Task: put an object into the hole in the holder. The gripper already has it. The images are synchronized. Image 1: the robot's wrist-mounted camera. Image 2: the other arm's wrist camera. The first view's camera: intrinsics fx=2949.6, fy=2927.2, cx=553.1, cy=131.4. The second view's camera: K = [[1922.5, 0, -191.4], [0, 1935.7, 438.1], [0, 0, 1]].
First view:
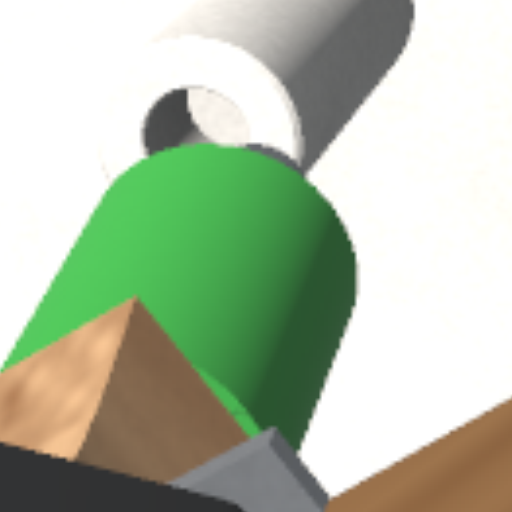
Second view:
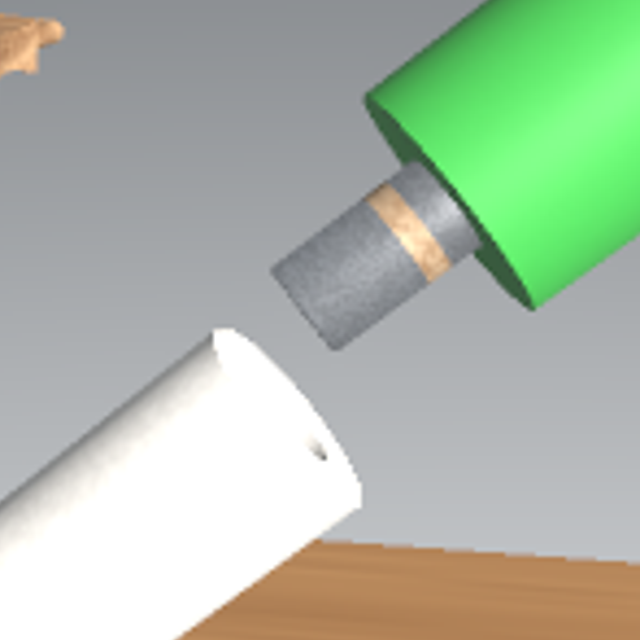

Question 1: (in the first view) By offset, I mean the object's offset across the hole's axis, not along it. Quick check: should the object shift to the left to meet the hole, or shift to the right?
It should shift to the left.
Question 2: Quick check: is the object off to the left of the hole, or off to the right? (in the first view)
It's off to the right.
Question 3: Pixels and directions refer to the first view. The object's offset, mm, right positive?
5.1 mm
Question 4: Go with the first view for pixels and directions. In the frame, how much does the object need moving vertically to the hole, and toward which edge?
1.8 mm, toward the top edge
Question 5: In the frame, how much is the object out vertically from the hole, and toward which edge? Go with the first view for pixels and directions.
1.8 mm, toward the bottom edge
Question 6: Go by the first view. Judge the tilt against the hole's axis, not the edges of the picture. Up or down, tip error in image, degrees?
Up 9.8°
